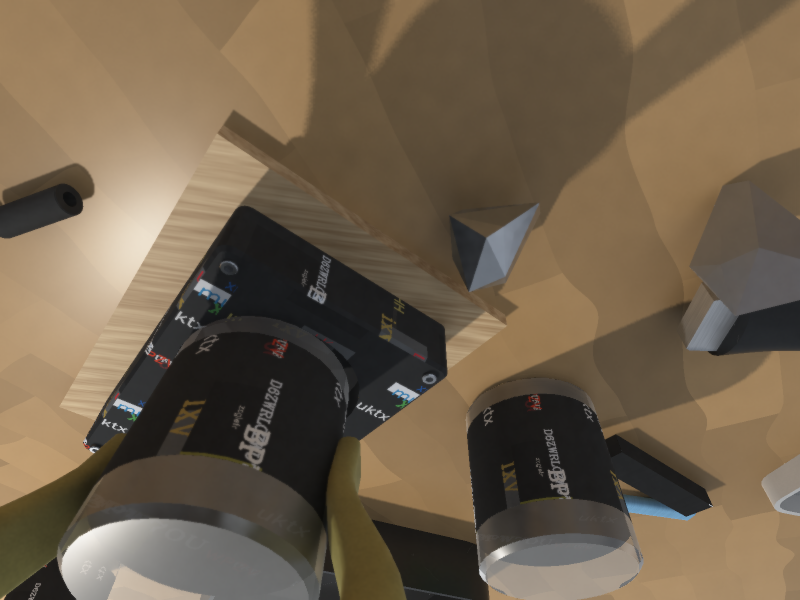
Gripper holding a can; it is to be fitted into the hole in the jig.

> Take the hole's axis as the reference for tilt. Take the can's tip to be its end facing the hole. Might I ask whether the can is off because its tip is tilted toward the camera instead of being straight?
No
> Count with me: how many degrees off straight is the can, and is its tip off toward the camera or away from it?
9 degrees, away from the camera.
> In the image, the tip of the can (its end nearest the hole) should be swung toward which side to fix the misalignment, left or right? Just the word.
left
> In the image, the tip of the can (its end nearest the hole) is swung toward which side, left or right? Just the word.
right
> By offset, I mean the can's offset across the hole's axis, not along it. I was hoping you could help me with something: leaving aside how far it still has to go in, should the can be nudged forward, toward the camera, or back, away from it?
back
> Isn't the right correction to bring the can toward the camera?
No
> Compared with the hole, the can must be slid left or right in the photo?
Right
